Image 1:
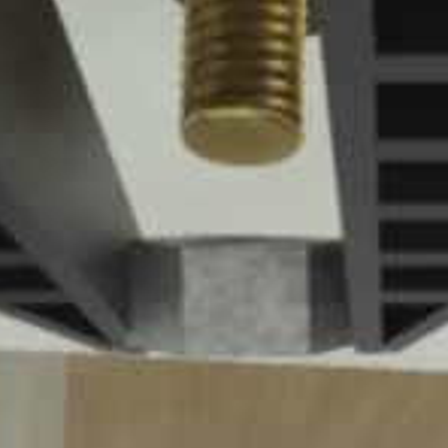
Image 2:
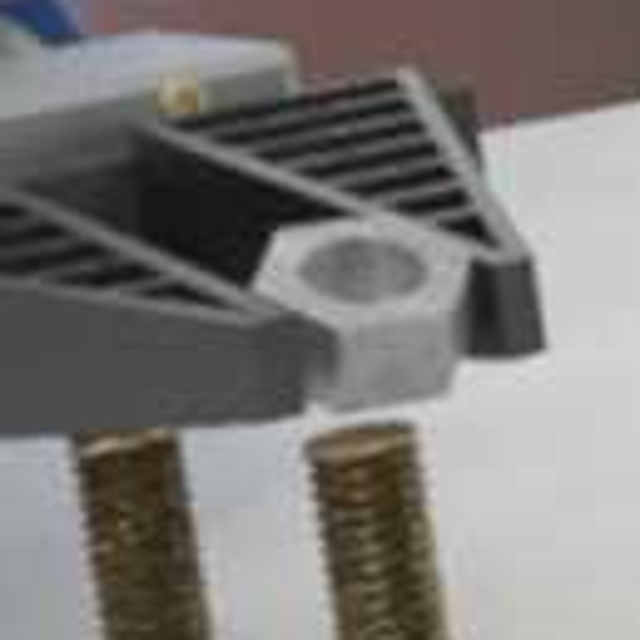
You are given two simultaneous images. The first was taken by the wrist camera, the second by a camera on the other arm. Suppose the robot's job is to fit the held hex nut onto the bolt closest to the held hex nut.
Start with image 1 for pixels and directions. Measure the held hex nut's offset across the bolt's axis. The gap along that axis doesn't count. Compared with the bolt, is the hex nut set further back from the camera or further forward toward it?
Further back
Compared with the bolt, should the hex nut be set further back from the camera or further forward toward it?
Further forward
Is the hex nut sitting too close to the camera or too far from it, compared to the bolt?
Too far
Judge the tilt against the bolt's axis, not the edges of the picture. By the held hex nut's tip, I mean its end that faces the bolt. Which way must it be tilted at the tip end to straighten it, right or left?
right
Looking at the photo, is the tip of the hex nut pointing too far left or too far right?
It's pointing too far left.
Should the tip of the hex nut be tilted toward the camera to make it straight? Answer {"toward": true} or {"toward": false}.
{"toward": false}
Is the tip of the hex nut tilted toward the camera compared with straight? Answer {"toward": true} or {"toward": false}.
{"toward": true}
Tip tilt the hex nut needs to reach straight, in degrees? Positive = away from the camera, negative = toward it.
+24°
